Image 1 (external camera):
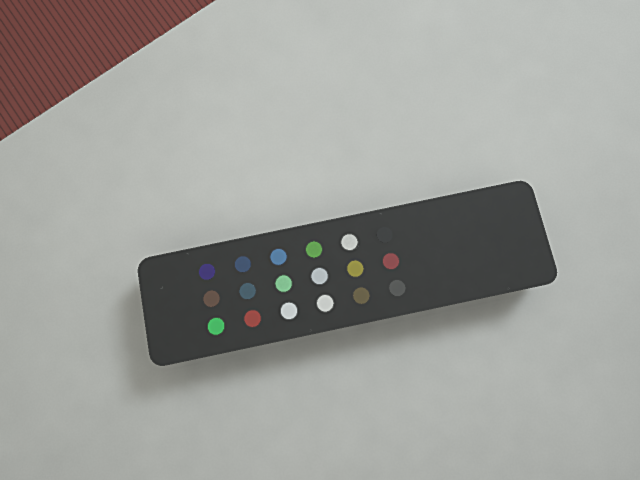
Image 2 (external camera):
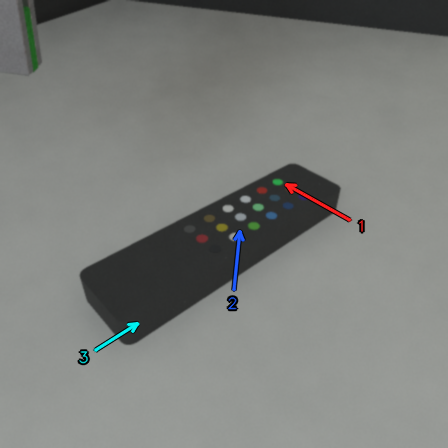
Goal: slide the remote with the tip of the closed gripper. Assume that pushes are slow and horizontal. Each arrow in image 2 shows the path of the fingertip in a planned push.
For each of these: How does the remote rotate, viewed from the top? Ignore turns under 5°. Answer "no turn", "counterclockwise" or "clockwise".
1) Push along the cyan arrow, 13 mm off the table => no turn
